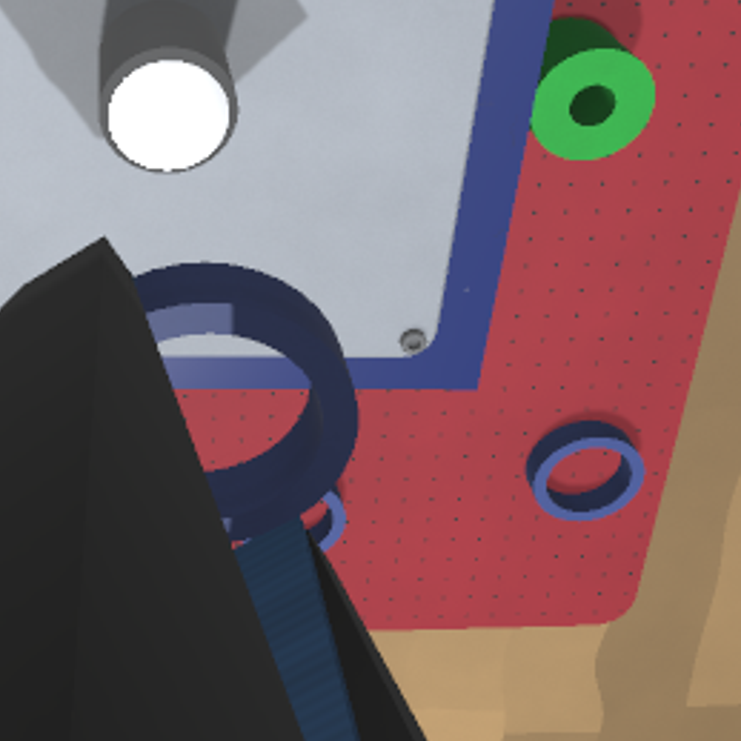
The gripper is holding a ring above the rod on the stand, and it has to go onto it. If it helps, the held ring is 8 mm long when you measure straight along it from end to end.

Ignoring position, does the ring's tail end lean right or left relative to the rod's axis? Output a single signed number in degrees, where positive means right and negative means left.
0

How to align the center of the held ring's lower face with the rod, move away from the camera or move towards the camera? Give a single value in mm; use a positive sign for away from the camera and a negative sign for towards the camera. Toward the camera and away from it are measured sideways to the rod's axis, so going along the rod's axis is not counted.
-0.3

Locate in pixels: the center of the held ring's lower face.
[197, 385]

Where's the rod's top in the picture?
[169, 116]

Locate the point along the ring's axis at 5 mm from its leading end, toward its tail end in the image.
[201, 413]

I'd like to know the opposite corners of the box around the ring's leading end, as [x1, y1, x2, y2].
[51, 261, 344, 495]

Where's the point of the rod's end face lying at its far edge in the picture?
[175, 169]

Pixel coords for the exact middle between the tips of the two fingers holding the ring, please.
[180, 420]

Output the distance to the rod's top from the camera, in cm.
19.6 cm

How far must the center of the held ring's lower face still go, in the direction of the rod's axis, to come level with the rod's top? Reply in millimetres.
71.0 mm

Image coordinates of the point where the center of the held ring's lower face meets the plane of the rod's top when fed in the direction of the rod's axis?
[164, 118]
